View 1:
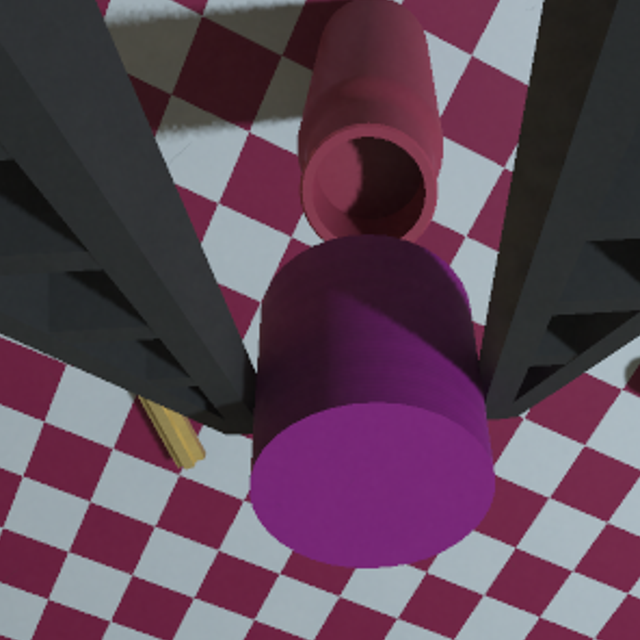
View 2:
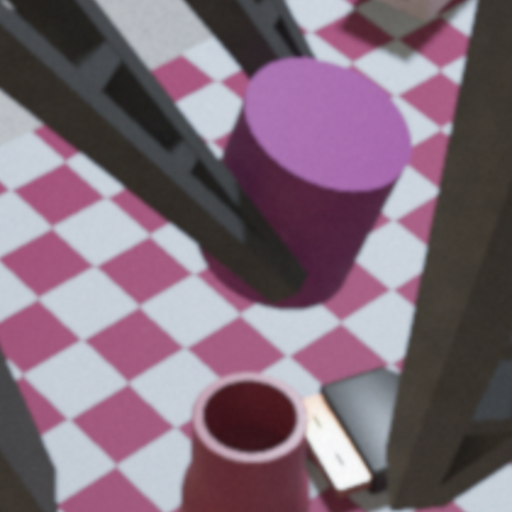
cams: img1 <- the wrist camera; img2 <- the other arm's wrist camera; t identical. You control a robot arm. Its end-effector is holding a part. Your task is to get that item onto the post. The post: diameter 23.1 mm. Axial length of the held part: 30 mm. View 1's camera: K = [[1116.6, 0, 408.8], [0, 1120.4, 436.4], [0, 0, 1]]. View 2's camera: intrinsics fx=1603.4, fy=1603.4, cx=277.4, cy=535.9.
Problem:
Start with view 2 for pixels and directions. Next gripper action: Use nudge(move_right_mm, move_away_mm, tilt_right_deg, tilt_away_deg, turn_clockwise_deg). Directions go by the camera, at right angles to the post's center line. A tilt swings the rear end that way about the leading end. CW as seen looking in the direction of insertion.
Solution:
nudge(-1.9, 0.5, -15, 3, 0)
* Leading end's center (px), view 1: x=366, y=320
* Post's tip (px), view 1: x=368, y=193
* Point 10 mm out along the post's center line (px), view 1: x=368, y=213
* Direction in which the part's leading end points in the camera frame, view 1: [-0.05, -0.71, 0.70]
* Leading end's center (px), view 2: x=272, y=247
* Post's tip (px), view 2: x=250, y=416
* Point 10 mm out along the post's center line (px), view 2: x=252, y=382
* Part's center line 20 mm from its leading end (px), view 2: x=309, y=167
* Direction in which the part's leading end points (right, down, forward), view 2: [-0.30, 0.50, 0.81]
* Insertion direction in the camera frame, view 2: [-0.05, 0.58, 0.81]
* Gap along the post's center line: 46.1 mm
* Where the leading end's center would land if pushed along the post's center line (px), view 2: x=260, y=418
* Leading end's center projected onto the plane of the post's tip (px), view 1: x=369, y=205
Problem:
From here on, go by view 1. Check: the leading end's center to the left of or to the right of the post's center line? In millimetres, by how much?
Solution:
0.2 mm right
